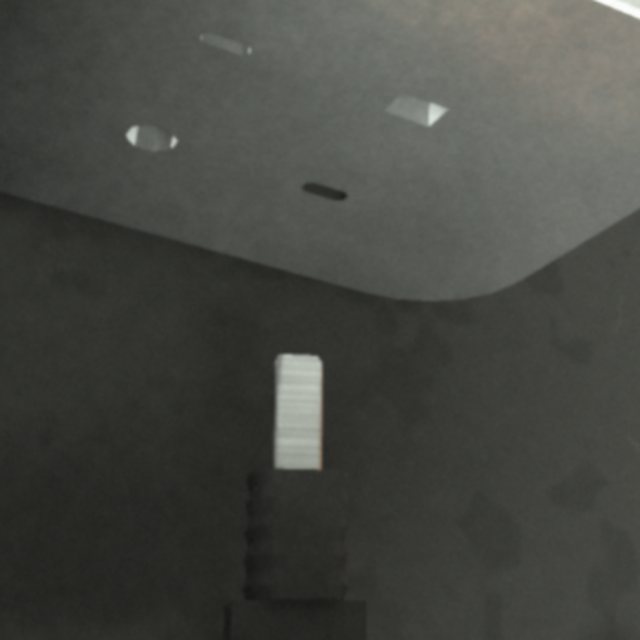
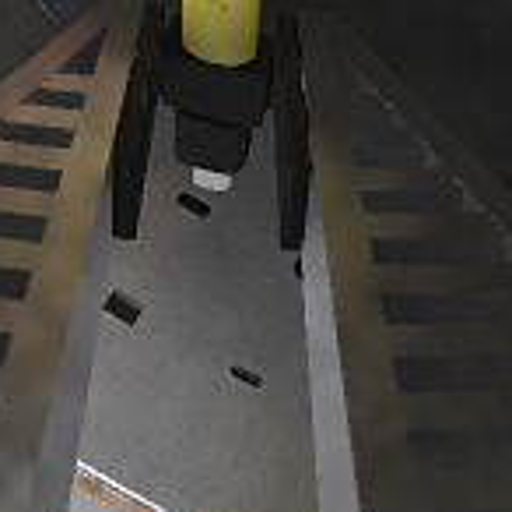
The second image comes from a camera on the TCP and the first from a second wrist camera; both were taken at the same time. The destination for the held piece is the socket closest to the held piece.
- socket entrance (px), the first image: (324, 191)
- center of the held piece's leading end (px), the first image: (298, 357)
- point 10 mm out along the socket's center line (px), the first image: (316, 280)
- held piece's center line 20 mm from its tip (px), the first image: (294, 588)
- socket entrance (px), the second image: (193, 204)
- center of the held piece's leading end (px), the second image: (211, 183)
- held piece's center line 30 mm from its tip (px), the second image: (218, 54)
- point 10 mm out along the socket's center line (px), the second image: (200, 180)
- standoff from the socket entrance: 19.7 mm
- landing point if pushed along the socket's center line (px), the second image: (197, 230)
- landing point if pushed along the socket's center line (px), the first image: (316, 172)
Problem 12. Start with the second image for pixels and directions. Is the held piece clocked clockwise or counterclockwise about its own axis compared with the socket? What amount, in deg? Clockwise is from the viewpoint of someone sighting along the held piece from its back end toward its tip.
counterclockwise, 15 degrees
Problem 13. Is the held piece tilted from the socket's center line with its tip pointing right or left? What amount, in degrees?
right, 5 degrees
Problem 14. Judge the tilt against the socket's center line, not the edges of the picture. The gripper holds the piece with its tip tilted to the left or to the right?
The tip is tilted to the right.
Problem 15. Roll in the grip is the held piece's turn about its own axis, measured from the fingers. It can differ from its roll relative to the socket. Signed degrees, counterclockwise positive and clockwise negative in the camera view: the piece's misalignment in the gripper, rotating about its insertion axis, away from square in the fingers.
-12°
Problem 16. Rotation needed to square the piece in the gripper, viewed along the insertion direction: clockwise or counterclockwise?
Counterclockwise
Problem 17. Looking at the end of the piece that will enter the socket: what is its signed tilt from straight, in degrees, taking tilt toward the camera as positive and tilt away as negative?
5°
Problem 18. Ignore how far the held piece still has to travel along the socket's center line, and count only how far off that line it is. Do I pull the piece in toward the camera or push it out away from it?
Push it out away from the camera, 3.8 mm.
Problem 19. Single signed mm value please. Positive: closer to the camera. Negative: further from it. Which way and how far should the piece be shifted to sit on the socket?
-3.8
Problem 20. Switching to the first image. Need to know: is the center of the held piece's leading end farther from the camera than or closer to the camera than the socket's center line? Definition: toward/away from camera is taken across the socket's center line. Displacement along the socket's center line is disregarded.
closer
